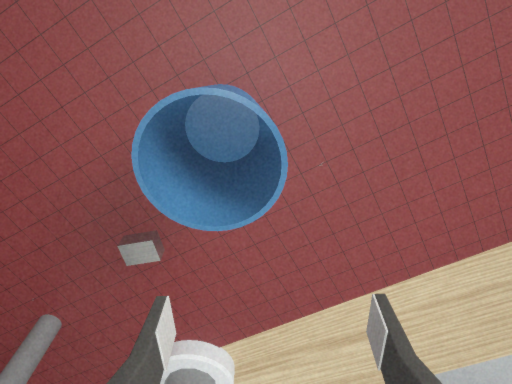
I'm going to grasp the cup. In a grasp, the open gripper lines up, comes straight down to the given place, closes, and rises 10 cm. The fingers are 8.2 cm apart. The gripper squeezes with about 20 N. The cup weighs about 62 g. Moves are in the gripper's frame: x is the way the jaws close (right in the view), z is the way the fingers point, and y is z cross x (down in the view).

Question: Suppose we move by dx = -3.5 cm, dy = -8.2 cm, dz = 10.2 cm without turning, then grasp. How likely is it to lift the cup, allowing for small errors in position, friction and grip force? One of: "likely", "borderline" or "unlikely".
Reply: unlikely

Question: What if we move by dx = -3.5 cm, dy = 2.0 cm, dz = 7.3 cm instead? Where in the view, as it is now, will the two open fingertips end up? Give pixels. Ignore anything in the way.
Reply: (148, 248) and (278, 246)

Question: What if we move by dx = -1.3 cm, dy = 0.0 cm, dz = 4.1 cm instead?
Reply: (166, 254) and (323, 252)

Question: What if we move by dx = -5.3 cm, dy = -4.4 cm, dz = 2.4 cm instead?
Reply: (47, 198) and (238, 194)

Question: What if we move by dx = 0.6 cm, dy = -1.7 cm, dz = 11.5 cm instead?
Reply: (215, 166) and (336, 164)

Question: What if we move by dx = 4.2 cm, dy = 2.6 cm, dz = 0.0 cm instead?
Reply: (273, 356) and (457, 355)

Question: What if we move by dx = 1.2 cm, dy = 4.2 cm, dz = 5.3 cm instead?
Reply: (221, 297) and (358, 296)
